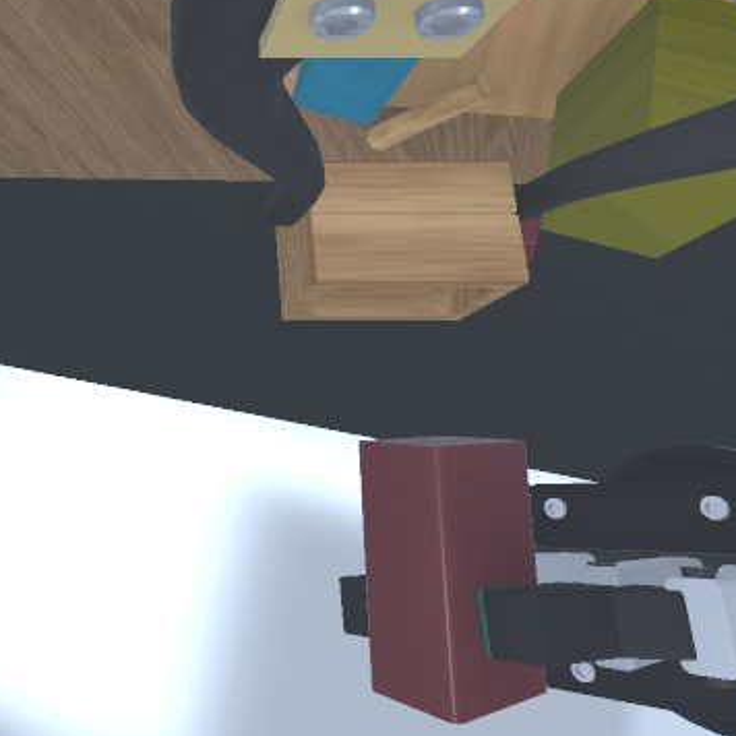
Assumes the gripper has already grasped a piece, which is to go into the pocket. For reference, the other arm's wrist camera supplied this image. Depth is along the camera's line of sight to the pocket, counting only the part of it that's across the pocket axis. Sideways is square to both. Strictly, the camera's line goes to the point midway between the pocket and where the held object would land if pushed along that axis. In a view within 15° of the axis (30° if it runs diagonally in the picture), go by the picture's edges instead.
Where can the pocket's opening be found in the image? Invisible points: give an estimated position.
(394, 302)
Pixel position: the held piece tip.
(441, 440)
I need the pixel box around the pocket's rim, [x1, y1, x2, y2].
[301, 286, 501, 316]
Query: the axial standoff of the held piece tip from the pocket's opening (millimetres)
27
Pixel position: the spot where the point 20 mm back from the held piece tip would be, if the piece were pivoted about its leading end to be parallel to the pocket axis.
(456, 555)
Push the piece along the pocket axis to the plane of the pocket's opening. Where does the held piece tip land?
(423, 302)
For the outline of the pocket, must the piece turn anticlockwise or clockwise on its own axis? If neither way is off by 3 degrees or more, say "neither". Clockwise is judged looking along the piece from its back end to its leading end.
anticlockwise
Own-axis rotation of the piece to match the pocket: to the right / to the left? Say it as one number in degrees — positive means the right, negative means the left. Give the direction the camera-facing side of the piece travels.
-31.4
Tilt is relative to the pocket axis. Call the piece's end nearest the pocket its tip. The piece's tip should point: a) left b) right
a
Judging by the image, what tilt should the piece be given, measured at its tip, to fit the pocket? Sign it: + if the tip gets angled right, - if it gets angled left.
-3.1°
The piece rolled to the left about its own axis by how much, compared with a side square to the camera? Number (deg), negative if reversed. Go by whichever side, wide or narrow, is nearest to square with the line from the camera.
35.5
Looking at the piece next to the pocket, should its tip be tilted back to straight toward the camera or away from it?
Its tip should be tilted back away from the camera.
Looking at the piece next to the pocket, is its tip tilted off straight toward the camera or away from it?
Its tip is tilted off toward the camera.
